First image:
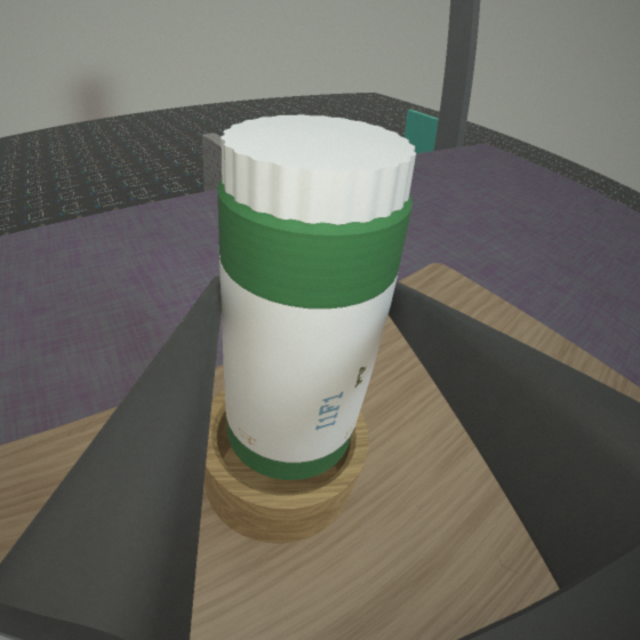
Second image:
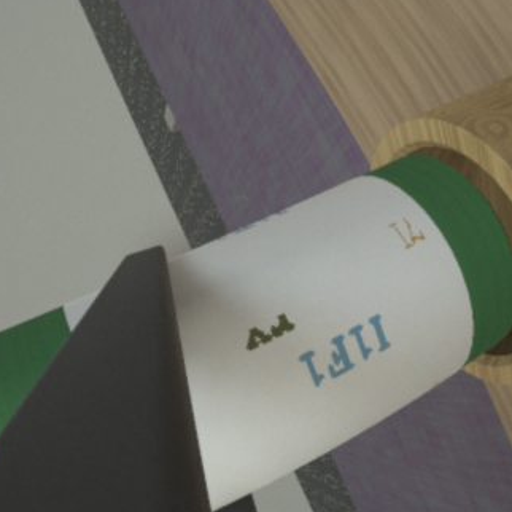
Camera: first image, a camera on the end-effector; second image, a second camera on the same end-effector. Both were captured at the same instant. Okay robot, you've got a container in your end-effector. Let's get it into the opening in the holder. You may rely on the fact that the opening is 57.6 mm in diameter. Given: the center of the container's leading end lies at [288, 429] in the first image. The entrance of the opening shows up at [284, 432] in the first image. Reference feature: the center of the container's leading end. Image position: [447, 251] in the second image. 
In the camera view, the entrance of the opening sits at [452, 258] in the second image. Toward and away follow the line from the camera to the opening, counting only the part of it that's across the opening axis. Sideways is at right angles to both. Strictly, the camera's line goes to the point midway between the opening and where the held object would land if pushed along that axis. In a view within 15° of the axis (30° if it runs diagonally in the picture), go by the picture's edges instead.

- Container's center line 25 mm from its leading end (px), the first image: [293, 393]
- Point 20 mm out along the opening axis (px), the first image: [288, 404]
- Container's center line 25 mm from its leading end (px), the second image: [370, 294]
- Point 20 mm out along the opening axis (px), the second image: [391, 293]
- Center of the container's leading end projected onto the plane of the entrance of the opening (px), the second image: [448, 250]
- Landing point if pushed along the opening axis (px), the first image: [288, 429]
